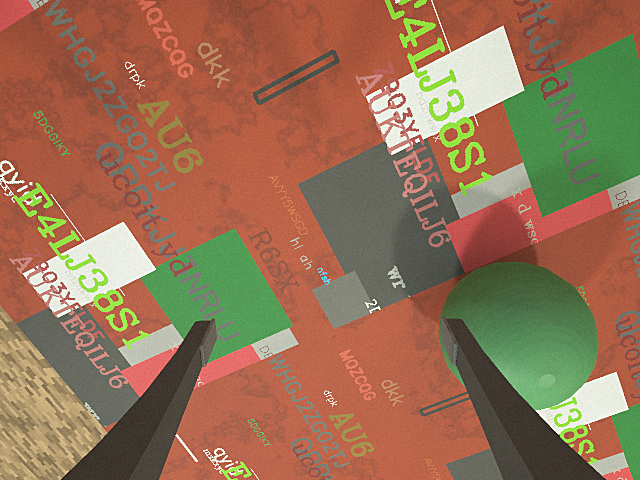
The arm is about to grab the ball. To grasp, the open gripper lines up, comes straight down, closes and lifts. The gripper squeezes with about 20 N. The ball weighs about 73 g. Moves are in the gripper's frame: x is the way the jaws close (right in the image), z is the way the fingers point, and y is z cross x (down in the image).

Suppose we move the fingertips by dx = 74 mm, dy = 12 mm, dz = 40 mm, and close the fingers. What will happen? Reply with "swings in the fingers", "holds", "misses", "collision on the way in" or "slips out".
slips out
